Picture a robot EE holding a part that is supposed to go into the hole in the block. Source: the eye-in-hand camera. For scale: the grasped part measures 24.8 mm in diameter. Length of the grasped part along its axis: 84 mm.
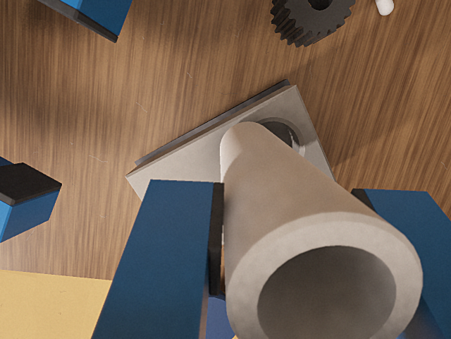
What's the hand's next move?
Tilt the part's rear end 2.6 degrees left, pivoting on its tip. Shift the part 11.6 mm right and 1.2 mm down in the image. Then guide it straight in.
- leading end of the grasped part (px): [247, 149]
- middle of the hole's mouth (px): [272, 150]
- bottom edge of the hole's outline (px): [270, 177]
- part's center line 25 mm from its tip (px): [255, 165]
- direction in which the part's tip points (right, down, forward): [-0.03, -0.30, 0.95]
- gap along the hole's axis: 2.9 mm
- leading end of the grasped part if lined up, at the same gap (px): [273, 152]
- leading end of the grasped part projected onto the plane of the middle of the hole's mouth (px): [246, 148]
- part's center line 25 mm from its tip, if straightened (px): [252, 165]
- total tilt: 2.6 degrees
